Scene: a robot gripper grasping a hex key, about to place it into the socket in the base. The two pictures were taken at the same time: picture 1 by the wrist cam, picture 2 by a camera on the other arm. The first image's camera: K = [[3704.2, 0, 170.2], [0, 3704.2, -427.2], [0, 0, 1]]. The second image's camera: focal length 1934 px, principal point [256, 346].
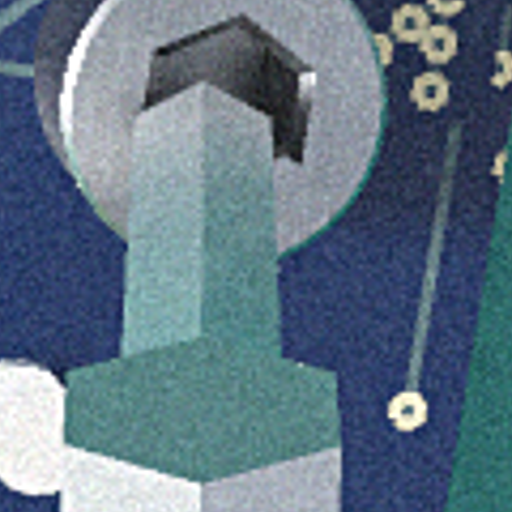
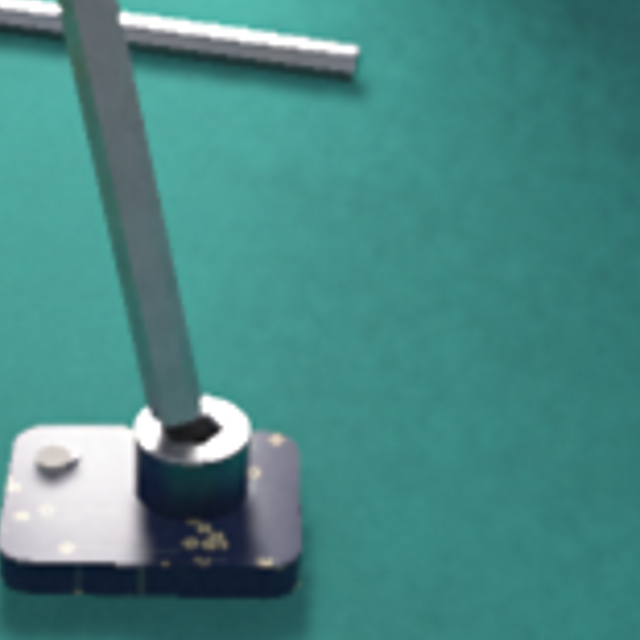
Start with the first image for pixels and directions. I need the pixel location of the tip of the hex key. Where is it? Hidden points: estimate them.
[202, 150]

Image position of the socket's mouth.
[227, 109]

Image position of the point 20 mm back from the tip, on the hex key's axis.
[201, 336]

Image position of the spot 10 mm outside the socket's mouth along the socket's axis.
[268, 154]

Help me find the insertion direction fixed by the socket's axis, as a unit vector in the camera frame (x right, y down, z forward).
[-0.18, -0.07, 0.98]

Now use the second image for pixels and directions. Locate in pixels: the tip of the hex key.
[178, 417]

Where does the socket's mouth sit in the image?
[192, 427]

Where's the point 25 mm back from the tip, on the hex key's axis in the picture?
[141, 249]

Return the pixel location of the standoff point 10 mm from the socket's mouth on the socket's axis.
[193, 366]

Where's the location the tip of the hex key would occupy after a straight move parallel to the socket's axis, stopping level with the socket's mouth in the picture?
[177, 423]

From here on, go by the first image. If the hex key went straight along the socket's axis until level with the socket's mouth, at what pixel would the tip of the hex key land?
[198, 146]

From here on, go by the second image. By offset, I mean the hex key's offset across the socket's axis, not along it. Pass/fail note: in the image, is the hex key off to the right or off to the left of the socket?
Off to the left

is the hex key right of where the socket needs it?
no

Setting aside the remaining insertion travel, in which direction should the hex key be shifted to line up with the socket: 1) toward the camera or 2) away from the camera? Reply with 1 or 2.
1

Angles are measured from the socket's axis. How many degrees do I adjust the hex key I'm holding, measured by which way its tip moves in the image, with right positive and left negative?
-12°

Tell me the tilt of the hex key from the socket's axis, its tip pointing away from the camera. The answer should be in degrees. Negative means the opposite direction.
-9

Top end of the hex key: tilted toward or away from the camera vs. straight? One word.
away

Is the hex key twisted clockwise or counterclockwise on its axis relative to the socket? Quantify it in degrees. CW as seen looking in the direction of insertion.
10° counterclockwise
